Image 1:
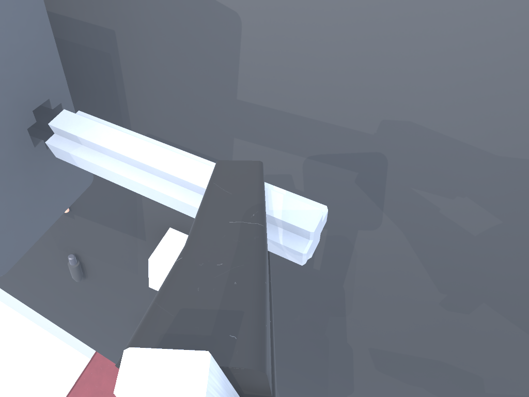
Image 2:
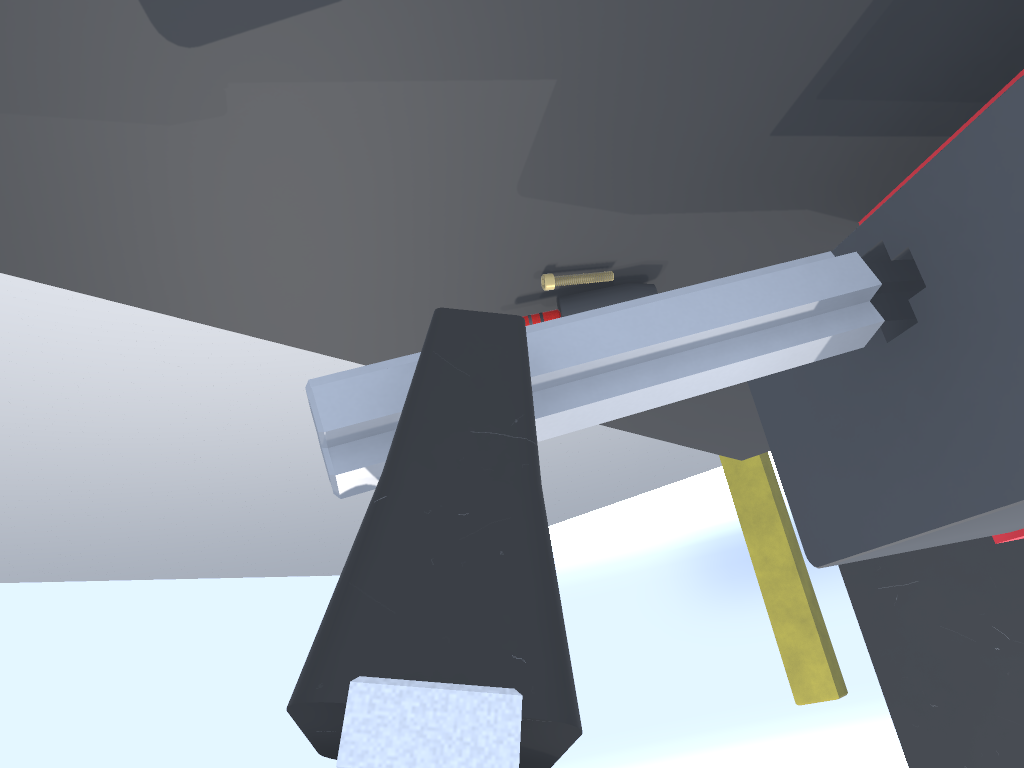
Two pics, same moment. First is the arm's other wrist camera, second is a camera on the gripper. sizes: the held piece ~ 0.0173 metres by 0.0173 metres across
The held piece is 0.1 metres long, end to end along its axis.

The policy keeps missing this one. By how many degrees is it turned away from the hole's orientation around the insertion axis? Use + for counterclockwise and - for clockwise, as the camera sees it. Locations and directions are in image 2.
11°
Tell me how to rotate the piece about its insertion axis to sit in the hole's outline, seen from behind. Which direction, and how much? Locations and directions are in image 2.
Clockwise, 11 degrees
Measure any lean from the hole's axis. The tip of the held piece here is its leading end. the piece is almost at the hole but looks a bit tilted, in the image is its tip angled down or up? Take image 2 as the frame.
its tip is angled up.
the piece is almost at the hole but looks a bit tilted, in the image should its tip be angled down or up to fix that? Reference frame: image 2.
its tip should be angled down.
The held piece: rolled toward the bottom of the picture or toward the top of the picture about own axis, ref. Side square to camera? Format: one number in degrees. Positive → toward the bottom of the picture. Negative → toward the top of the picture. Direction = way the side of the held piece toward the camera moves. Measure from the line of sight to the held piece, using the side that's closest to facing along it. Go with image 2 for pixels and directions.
-30
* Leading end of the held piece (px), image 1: [65, 133]
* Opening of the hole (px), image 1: [48, 124]
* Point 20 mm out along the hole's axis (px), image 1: [95, 140]
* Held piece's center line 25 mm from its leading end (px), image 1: [118, 154]
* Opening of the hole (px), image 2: [884, 291]
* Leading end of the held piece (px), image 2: [850, 298]
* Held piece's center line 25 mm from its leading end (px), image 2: [736, 328]
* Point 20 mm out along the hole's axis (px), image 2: [796, 297]
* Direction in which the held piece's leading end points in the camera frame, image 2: [0.93, -0.25, 0.27]
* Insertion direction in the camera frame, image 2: [0.95, -0.09, 0.29]
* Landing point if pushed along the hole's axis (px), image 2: [886, 295]
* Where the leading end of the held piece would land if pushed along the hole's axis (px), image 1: [46, 126]
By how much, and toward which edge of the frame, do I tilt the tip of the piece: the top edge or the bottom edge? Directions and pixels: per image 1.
3° toward the bottom edge
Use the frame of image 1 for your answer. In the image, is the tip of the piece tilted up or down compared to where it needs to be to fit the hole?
up
